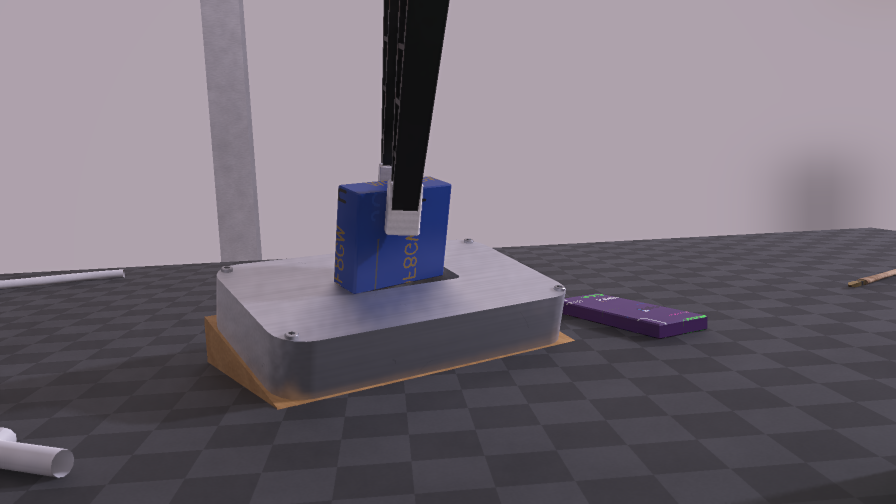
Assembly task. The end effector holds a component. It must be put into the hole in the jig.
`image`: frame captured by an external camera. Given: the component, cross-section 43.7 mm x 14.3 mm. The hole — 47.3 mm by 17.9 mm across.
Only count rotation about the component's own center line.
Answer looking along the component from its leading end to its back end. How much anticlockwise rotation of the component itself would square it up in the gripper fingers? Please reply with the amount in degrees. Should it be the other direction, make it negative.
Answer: 29
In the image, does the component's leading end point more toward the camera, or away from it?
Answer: away
